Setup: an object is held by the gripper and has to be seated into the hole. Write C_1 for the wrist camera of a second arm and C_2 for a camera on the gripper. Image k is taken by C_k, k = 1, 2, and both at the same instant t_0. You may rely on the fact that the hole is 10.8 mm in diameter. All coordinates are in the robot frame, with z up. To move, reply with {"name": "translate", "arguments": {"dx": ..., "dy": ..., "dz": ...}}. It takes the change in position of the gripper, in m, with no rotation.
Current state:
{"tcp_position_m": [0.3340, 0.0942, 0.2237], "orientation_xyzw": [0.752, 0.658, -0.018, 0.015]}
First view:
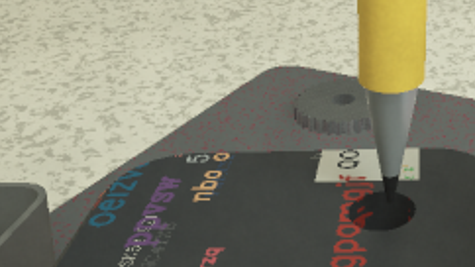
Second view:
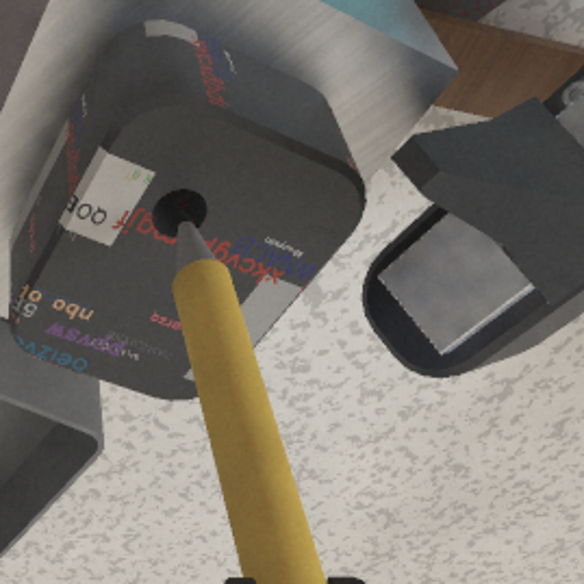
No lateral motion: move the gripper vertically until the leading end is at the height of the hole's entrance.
{"name": "translate", "arguments": {"dx": 0.0000, "dy": 0.0000, "dz": -0.0012}}
